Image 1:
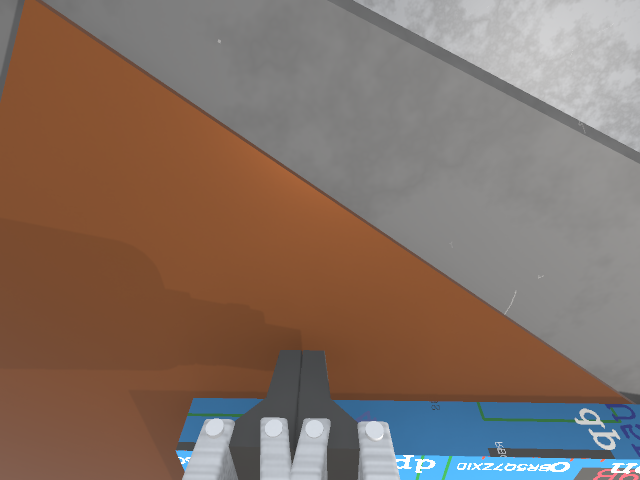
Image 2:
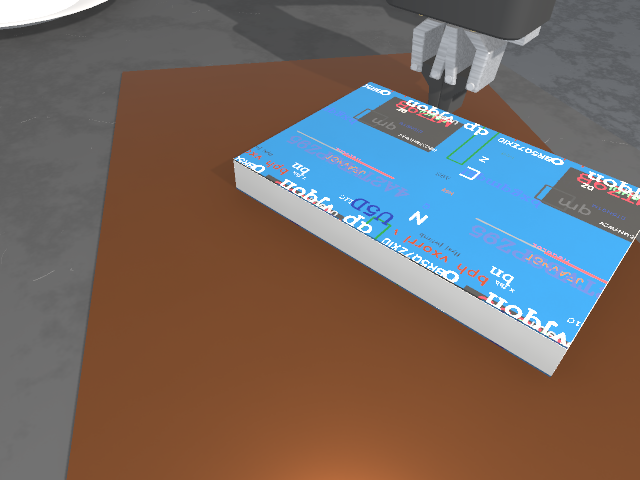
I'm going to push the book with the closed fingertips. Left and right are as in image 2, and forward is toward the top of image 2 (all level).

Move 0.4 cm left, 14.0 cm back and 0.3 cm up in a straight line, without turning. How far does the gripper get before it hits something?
About 1.8 cm
